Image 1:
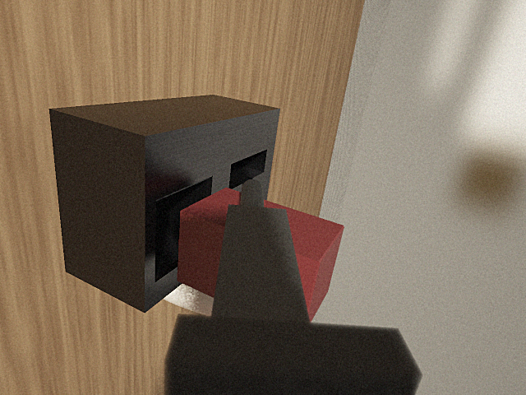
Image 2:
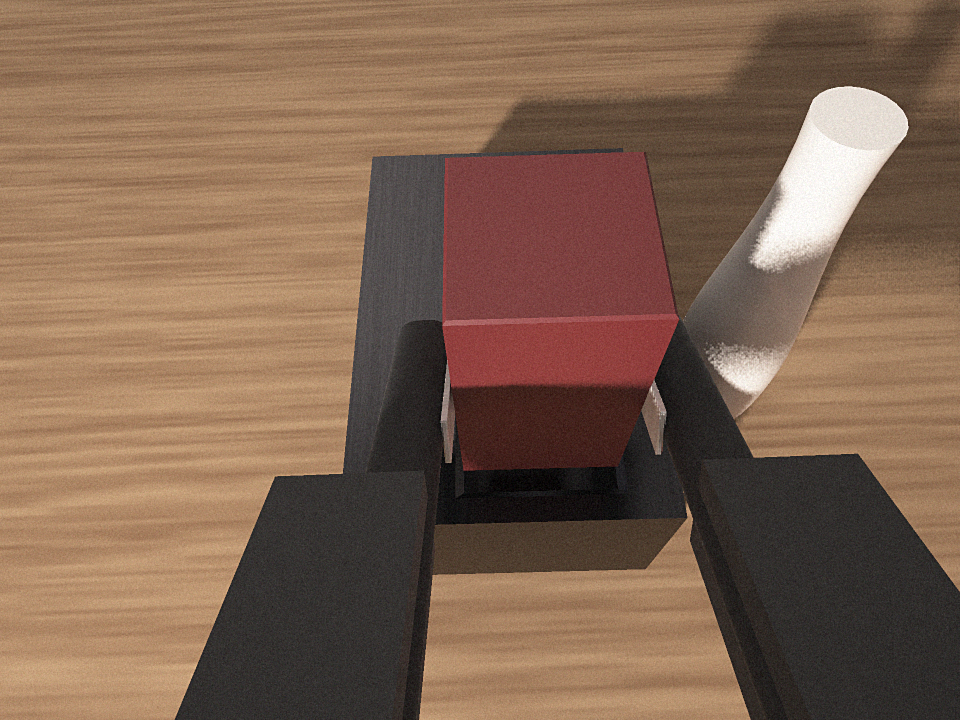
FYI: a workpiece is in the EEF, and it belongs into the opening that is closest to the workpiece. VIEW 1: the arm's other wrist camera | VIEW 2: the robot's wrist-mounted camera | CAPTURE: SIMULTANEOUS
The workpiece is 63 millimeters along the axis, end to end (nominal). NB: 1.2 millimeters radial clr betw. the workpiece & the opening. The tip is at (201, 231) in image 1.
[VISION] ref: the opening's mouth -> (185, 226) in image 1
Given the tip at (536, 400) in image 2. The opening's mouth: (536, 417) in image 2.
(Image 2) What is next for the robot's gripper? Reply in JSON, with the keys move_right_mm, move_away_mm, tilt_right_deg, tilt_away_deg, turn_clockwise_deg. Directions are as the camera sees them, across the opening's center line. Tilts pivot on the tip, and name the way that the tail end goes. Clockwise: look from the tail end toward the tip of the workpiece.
{"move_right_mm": 0.6, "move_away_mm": 0.1, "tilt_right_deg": 0, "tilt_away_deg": 0, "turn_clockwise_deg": 0}
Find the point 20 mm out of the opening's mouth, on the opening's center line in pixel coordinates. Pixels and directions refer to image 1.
(219, 239)
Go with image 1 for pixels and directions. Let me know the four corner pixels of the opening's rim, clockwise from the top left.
(159, 202), (210, 180), (205, 244), (157, 277)
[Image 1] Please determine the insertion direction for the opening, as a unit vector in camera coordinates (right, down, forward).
[-0.89, -0.28, 0.37]
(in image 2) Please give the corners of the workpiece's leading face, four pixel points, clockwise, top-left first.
(465, 343), (599, 339), (614, 465), (466, 469)
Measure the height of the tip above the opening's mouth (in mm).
9.9 mm
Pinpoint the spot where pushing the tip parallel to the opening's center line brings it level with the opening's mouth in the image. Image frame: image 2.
(534, 417)
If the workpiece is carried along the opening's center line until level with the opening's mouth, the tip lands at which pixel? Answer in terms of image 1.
(185, 225)
